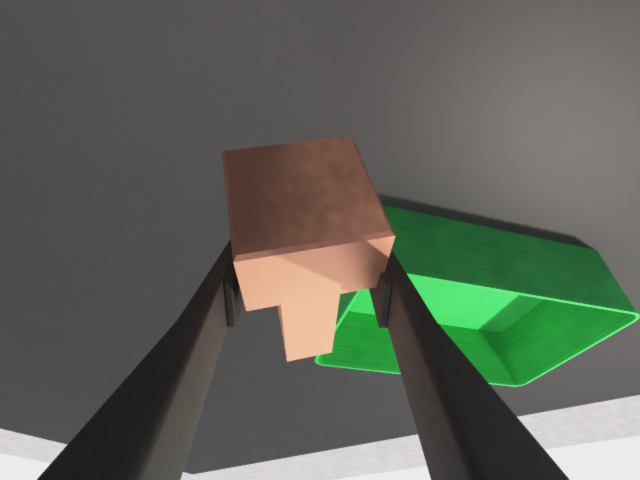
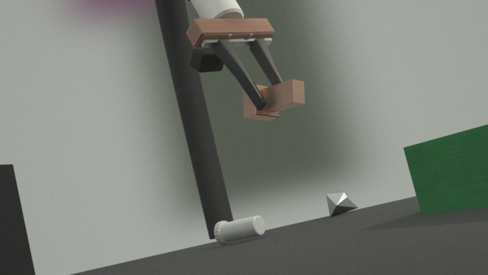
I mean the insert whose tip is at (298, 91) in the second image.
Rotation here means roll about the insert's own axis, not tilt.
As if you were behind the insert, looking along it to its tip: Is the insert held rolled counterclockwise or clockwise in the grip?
counterclockwise
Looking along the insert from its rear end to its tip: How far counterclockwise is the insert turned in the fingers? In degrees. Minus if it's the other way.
12
